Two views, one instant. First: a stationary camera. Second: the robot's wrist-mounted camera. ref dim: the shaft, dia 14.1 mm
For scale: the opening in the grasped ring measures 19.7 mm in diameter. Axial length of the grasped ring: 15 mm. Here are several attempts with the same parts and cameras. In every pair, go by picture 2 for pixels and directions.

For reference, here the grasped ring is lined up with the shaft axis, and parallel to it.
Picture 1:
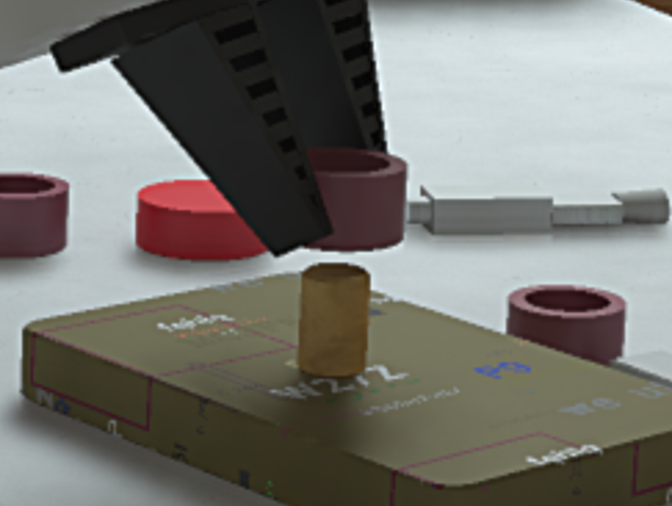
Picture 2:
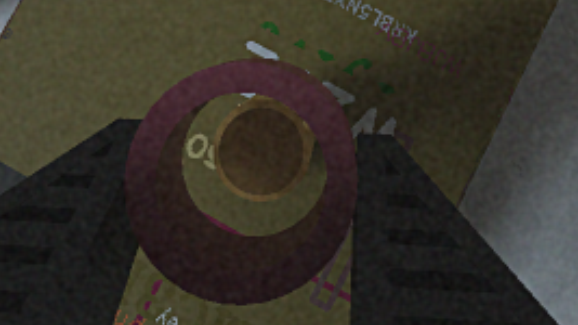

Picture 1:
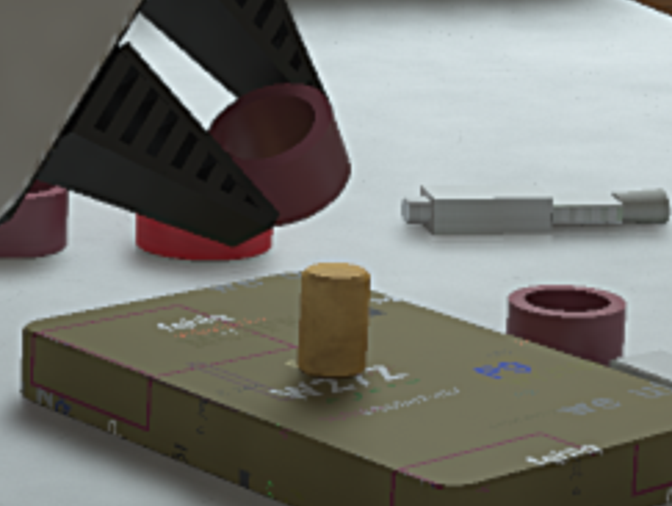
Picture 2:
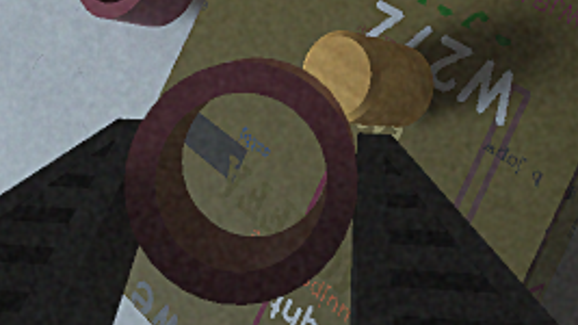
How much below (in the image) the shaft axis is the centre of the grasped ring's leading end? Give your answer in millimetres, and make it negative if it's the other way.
12
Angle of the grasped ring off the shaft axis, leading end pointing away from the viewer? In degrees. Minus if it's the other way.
32
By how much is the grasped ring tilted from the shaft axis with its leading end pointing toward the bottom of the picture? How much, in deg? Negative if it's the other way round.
-6
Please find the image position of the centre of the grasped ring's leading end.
[255, 159]

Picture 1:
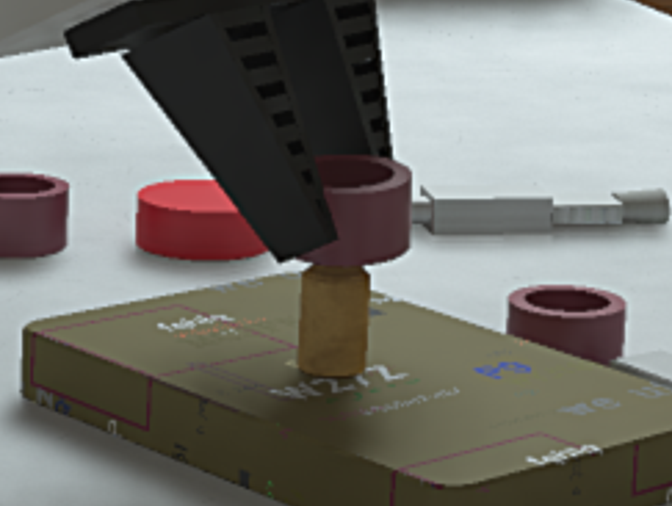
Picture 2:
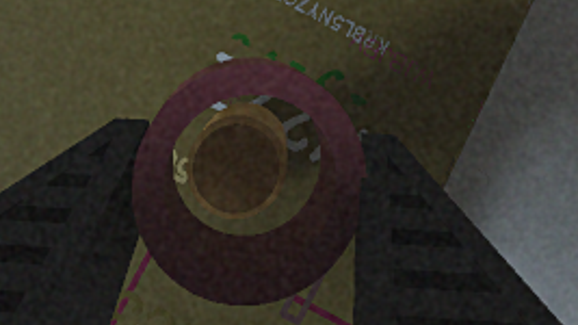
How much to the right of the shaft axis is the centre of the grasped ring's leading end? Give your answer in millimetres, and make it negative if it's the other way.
2
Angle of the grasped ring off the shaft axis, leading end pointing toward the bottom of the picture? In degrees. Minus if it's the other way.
-1
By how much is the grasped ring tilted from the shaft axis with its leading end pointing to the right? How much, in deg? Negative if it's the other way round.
-5
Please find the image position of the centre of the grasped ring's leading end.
[247, 158]

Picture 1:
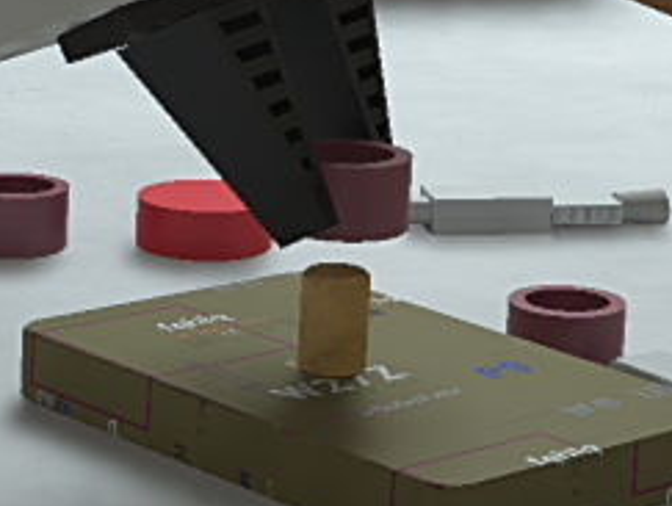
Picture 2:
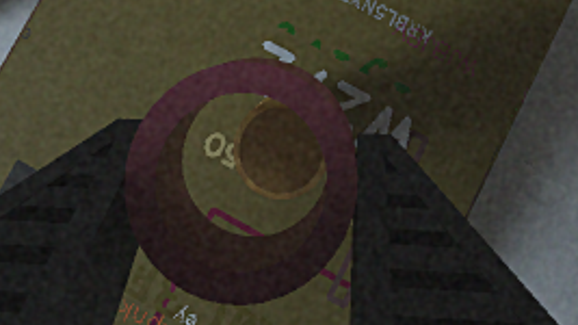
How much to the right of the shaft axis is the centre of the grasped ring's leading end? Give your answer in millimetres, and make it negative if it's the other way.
-3
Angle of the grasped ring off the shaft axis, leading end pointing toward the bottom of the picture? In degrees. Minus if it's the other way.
0
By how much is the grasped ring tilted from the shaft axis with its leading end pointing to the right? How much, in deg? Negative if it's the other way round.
0
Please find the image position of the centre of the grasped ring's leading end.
[255, 159]

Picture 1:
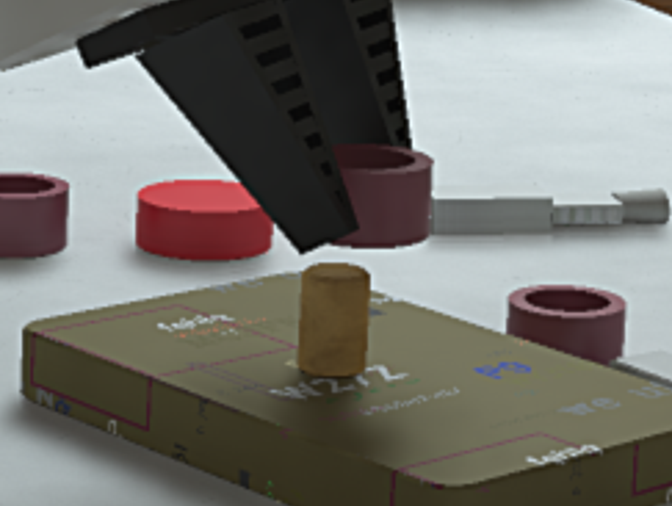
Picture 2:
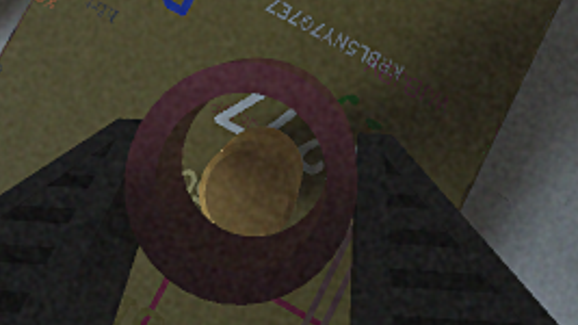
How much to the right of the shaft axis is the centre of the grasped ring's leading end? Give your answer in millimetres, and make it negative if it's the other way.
2
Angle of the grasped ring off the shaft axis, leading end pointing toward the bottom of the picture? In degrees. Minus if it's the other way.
0
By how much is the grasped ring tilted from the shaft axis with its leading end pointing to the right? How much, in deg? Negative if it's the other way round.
0
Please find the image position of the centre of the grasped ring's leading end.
[255, 159]
